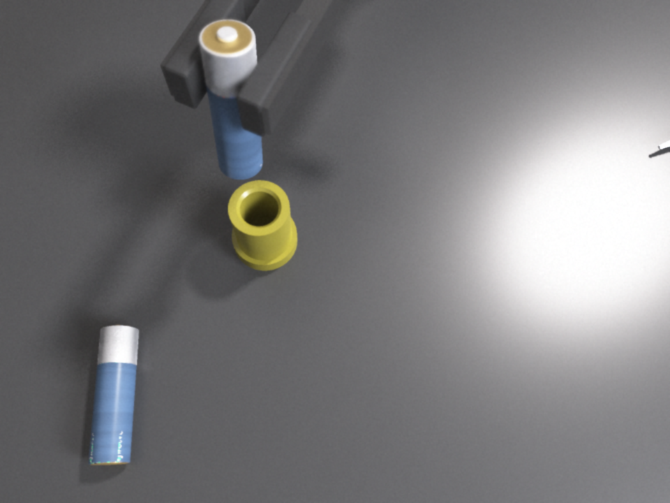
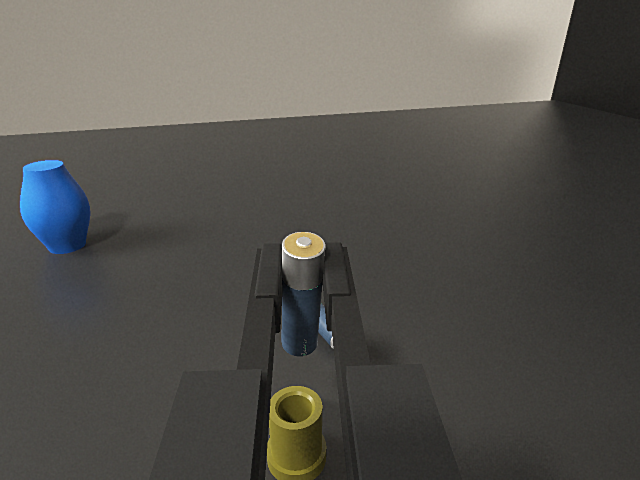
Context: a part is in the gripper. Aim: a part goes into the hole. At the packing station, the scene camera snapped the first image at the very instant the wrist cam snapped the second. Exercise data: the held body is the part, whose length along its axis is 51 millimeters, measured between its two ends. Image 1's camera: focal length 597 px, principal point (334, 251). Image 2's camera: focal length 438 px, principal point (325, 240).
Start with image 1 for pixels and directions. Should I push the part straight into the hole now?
Not yet. Tilt the part's rear end 4.2° left and 9.6° toward the camera, pivoting on its tip. Shift the part 3.0 mm right. Then push it straight in.
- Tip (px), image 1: (240, 163)
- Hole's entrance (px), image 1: (258, 207)
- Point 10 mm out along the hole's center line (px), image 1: (256, 195)
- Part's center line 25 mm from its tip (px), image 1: (234, 107)
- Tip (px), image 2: (299, 342)
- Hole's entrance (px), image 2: (295, 406)
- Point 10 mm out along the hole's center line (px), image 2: (294, 389)
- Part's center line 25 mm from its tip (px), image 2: (301, 297)
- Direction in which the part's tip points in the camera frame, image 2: [-0.06, 0.79, 0.61]
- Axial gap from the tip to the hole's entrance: 34.2 mm
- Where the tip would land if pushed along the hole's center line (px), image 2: (301, 403)
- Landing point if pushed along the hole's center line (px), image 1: (251, 208)

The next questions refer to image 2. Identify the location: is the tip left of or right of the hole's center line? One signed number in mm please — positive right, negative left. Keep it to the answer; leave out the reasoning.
2.6

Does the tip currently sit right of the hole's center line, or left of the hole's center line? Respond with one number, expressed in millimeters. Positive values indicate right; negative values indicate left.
2.6
